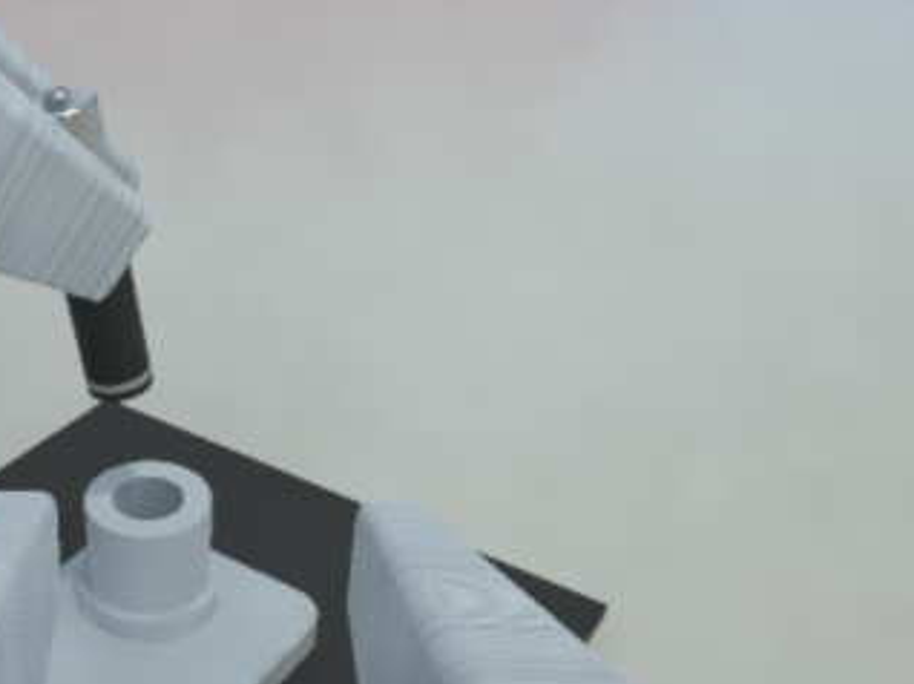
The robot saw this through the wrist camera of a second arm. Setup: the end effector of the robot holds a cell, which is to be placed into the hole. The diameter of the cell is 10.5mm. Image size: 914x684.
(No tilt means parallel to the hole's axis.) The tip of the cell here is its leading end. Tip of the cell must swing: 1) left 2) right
1
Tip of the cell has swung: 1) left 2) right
2
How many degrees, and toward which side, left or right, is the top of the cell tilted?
9 degrees, left
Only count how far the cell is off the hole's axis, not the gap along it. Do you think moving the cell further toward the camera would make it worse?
No
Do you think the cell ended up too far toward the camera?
No
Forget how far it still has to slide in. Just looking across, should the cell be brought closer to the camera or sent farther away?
closer
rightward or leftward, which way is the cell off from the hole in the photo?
leftward
